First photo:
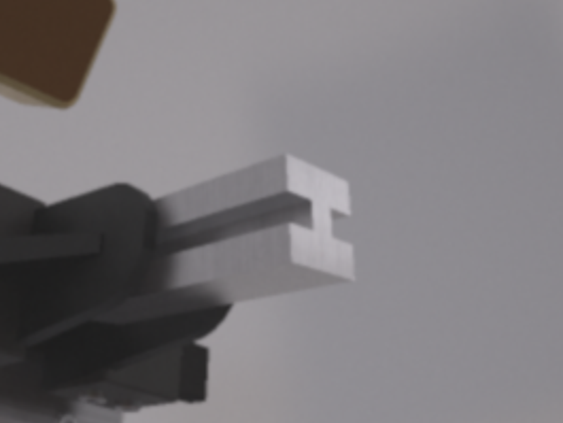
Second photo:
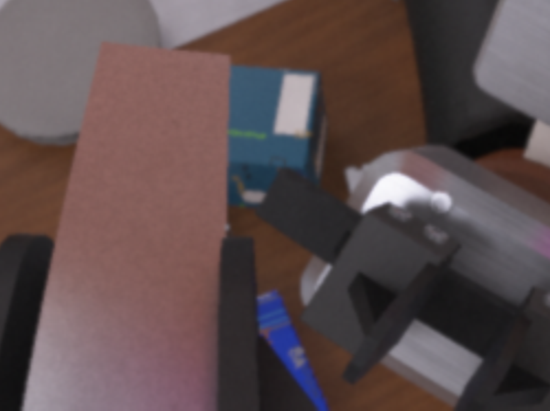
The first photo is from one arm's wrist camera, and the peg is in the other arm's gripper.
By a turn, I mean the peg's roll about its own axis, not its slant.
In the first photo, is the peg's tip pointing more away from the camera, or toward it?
toward
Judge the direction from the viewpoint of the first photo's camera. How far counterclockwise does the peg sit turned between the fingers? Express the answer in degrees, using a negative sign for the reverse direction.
9
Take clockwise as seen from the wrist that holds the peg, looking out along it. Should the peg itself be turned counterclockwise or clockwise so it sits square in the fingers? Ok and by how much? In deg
counterclockwise, 9°
